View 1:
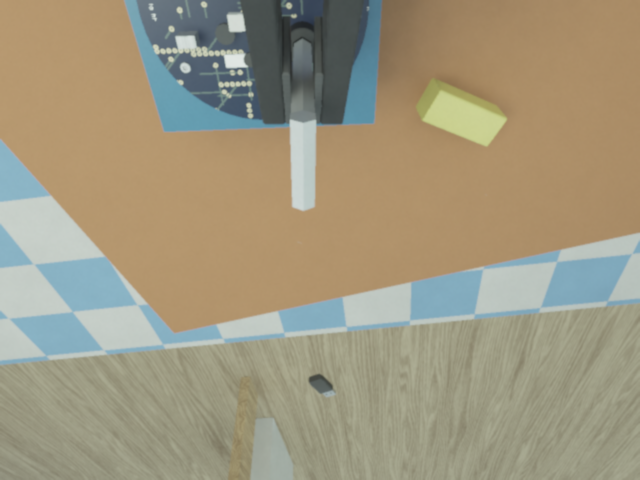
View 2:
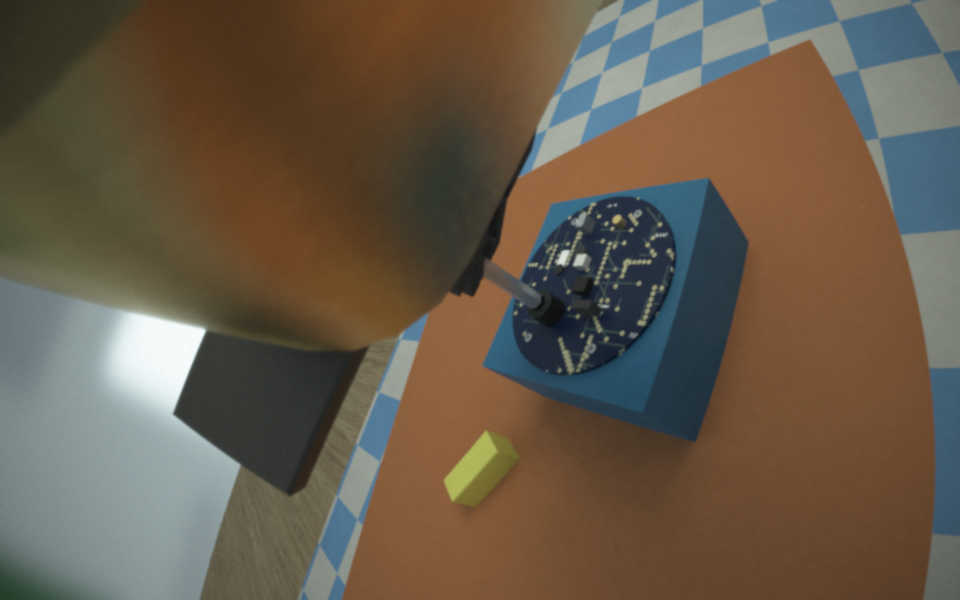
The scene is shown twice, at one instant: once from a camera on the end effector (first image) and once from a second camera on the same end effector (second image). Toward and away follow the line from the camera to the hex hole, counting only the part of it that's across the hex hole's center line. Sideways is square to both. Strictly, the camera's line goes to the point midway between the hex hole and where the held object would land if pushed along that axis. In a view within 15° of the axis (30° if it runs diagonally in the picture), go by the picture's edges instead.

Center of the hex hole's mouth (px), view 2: (538, 303)
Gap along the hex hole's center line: 1 mm
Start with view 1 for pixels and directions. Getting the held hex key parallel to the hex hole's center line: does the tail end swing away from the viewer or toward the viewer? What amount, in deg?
0°
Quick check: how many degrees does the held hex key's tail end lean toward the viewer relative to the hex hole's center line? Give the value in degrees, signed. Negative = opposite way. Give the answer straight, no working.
0
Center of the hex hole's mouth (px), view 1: (302, 47)
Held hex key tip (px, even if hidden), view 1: (302, 48)
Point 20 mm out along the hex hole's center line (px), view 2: (506, 281)
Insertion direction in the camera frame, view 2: [0.74, 0.45, 0.50]
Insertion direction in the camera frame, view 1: [-0.03, -0.66, 0.75]
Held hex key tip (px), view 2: (536, 301)
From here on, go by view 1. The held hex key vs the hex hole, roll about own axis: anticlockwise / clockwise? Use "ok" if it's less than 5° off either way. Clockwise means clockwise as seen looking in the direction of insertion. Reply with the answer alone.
ok
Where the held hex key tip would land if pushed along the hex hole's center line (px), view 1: (302, 47)
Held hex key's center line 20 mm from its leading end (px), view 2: (503, 280)
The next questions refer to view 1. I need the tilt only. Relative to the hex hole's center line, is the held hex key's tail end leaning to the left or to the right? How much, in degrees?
0°
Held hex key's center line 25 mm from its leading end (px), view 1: (302, 71)
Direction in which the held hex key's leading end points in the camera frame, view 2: [0.74, 0.45, 0.50]
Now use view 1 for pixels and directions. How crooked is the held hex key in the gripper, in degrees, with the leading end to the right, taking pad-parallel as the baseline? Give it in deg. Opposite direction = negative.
0
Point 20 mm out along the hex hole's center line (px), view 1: (302, 65)
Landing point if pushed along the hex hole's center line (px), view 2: (538, 303)
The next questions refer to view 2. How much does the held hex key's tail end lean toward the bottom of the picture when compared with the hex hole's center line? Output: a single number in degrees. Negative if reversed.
0
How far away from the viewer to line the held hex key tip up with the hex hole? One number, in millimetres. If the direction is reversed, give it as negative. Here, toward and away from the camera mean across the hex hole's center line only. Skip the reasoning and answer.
0
